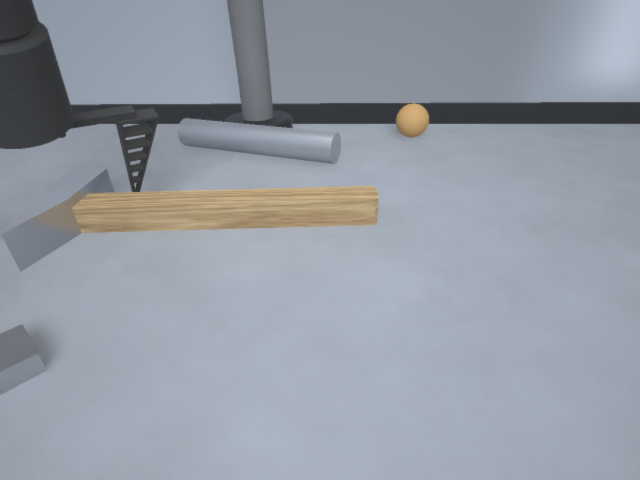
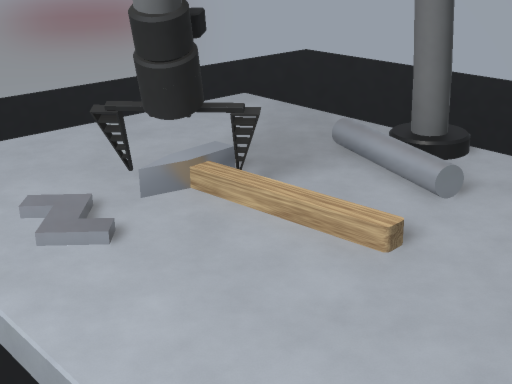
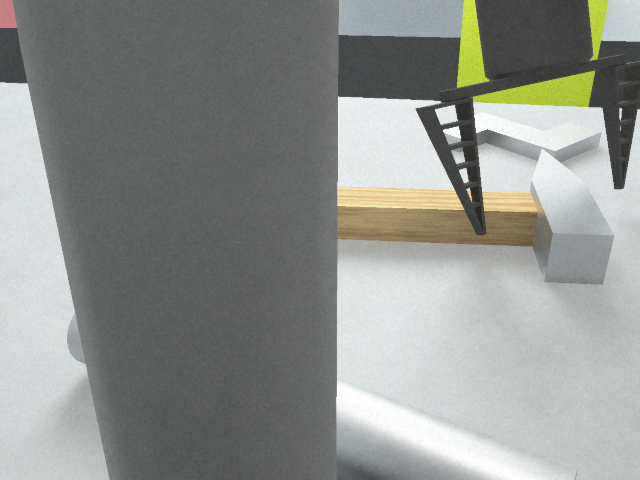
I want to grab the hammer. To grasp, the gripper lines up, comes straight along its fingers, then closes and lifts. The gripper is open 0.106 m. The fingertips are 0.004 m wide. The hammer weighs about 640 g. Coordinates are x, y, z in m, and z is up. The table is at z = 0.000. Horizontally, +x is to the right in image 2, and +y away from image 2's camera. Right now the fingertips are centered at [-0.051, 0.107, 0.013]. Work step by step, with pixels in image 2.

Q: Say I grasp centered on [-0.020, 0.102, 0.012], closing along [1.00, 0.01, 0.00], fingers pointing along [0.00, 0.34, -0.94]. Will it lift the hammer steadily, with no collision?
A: Open fingertips: [161, 174] and [268, 172]
Their height above the table: 0.012 m
Way in: a finger hits the hammer at [156, 160].
Answer: No.
